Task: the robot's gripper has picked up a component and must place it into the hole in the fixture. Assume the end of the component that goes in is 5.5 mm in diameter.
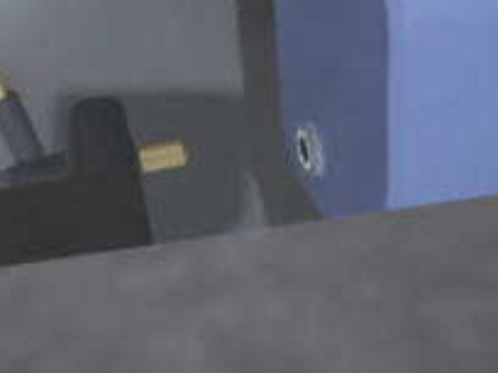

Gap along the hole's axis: 25.2 mm
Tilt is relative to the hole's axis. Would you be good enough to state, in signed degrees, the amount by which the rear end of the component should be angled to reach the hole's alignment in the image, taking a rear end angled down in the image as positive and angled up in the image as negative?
-2°
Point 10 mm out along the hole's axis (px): (258, 157)
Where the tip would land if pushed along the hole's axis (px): (300, 132)
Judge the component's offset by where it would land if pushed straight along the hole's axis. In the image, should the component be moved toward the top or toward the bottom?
Bottom
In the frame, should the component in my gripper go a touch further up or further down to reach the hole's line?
down
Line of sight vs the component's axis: 85 degrees
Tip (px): (186, 151)
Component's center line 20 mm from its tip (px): (97, 169)
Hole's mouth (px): (304, 149)
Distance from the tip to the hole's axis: 3.9 mm
